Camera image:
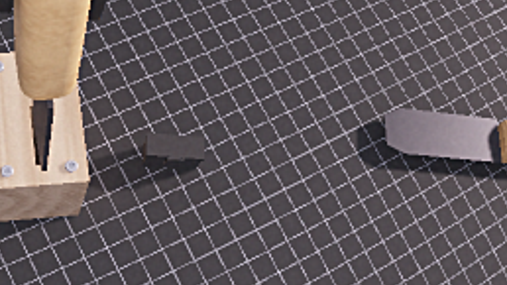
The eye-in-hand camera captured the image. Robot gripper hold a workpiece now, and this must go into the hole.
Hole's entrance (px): (36, 135)
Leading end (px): (38, 147)
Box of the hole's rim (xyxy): [29, 105, 42, 165]
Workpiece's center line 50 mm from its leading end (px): (43, 82)
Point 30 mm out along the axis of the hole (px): (39, 99)
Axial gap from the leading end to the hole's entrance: 21 mm
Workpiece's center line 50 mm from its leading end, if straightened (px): (46, 78)
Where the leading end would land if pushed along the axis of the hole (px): (36, 168)
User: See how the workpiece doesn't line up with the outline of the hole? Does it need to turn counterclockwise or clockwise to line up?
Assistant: clockwise
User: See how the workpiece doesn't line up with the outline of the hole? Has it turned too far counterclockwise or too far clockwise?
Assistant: counterclockwise
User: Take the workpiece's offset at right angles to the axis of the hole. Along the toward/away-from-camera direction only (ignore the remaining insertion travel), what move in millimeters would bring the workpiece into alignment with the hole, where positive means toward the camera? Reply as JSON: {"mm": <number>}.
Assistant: {"mm": -12}
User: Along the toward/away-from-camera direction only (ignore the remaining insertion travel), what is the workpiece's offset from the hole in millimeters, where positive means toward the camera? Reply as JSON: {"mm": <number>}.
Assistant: {"mm": 12}
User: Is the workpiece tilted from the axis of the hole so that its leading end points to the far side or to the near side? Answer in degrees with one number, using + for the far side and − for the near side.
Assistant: +1
